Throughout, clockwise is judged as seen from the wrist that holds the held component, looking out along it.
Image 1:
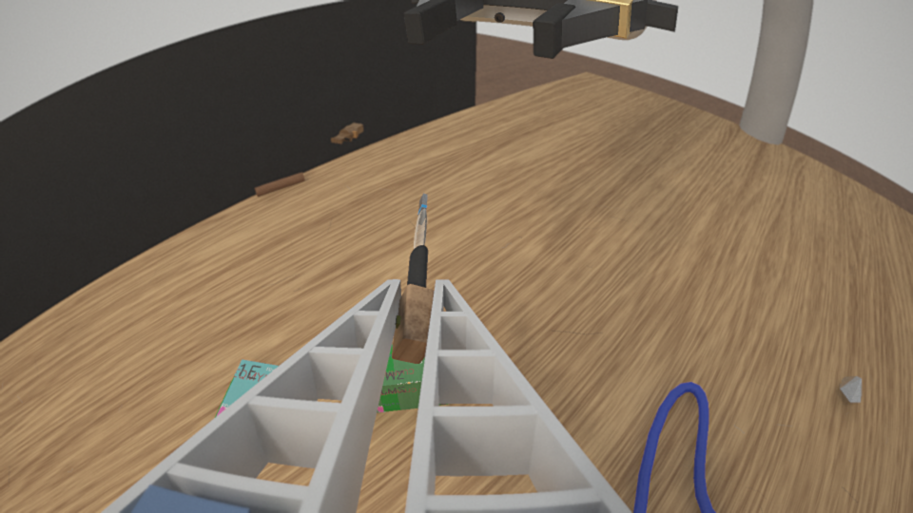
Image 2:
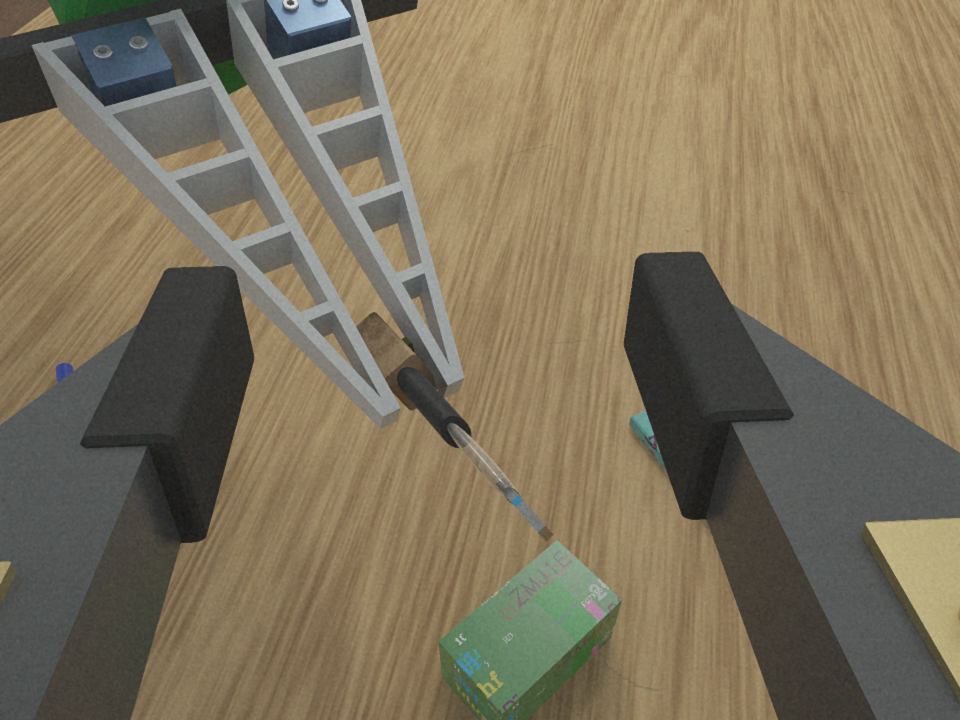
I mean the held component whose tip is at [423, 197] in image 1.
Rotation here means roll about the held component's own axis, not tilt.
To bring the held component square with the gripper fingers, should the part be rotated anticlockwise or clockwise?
Anticlockwise
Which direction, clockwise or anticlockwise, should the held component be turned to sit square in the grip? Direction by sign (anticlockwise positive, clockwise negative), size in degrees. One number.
23
